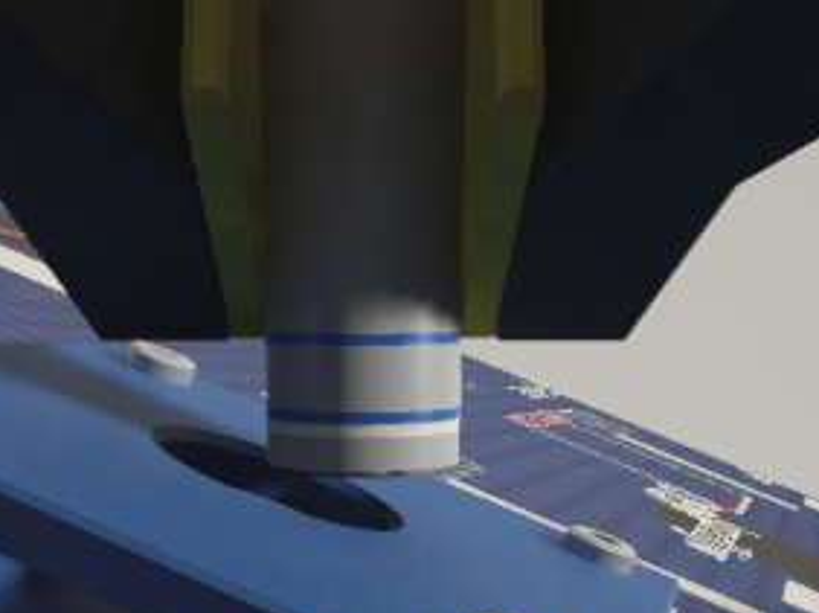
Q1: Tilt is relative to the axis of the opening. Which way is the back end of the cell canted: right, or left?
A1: It's canted left.
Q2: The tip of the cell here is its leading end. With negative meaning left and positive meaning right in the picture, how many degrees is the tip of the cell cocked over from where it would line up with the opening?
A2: 20.5°
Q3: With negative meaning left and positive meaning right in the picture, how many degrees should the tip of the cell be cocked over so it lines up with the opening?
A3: -20.5°
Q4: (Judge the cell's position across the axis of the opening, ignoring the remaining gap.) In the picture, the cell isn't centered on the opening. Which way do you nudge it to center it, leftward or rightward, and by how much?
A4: Leftward, 4 mm
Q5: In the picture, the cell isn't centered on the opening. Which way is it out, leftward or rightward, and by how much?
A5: Rightward, 4 mm
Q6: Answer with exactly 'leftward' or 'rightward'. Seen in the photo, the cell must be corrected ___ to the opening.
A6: leftward
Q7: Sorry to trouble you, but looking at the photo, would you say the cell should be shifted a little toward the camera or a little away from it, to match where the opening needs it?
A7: toward
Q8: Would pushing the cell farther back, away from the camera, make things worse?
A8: Yes
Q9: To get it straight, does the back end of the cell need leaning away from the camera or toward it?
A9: Toward the camera
